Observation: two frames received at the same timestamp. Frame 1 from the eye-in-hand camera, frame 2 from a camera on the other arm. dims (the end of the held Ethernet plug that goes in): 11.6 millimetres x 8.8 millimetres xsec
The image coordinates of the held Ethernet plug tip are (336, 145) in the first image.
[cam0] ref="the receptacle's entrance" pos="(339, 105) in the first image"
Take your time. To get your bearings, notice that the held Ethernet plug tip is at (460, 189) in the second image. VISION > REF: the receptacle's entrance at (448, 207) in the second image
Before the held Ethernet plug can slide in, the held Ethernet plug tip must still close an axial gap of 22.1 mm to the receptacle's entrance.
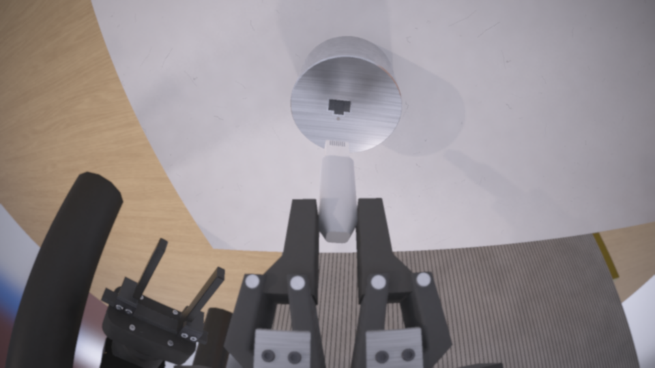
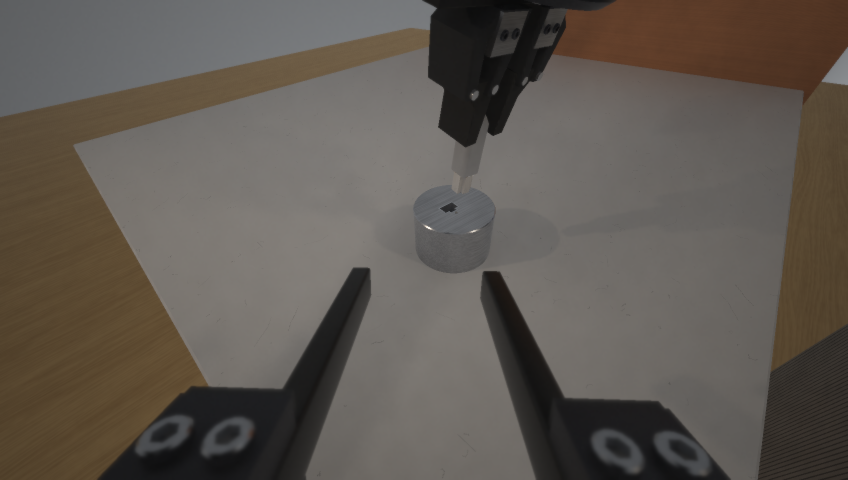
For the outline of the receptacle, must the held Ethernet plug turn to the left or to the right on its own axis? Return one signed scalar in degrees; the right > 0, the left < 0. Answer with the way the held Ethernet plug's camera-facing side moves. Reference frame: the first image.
-4
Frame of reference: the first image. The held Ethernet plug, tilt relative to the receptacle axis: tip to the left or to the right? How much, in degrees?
4 deg left
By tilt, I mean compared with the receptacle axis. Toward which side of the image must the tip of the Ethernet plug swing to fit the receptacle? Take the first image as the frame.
Right
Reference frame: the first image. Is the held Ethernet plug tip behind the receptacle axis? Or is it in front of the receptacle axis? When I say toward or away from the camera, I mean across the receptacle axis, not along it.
Behind
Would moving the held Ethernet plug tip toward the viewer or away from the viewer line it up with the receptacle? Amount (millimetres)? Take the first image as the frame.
11.5 mm toward
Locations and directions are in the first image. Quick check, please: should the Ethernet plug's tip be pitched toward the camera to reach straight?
No
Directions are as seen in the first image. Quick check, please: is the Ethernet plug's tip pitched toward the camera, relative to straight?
Yes
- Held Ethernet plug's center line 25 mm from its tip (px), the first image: (337, 182)
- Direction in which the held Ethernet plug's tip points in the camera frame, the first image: [0.01, -0.75, 0.66]
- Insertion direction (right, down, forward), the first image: [0.07, -0.69, 0.72]
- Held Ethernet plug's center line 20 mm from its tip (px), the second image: (465, 163)
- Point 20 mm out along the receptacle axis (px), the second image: (449, 185)
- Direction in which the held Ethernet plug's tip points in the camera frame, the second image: [-0.08, 0.72, 0.69]
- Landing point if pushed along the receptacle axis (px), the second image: (459, 214)
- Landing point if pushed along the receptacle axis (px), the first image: (338, 123)
